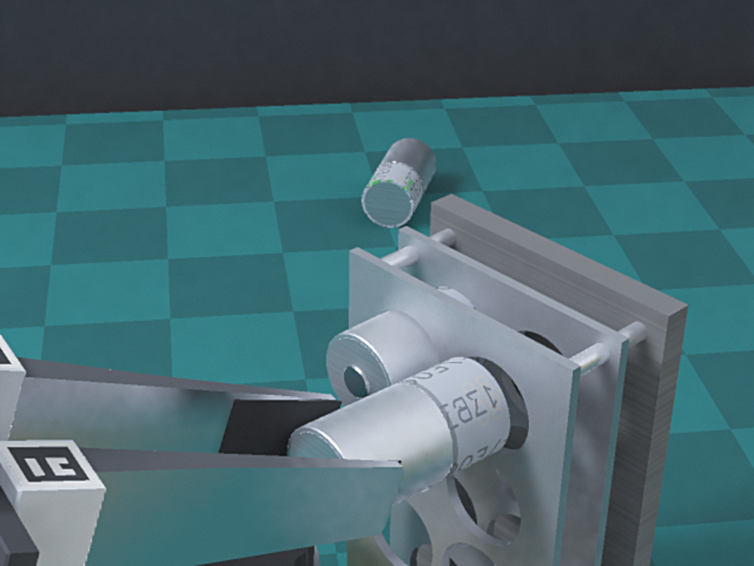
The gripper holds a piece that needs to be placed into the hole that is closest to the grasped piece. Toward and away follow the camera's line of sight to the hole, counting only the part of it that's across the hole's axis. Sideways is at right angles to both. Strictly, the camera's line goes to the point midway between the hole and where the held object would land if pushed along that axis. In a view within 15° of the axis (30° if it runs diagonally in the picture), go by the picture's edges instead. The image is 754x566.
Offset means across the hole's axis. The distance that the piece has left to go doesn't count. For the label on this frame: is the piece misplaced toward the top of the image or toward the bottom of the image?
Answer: Top

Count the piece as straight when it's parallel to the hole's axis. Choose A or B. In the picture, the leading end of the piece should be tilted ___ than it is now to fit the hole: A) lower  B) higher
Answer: B

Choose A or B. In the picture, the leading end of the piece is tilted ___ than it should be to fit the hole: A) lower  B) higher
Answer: A

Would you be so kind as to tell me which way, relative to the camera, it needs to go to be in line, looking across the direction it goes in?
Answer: Toward the camera

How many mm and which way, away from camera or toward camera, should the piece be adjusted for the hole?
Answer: 3 mm toward the camera.
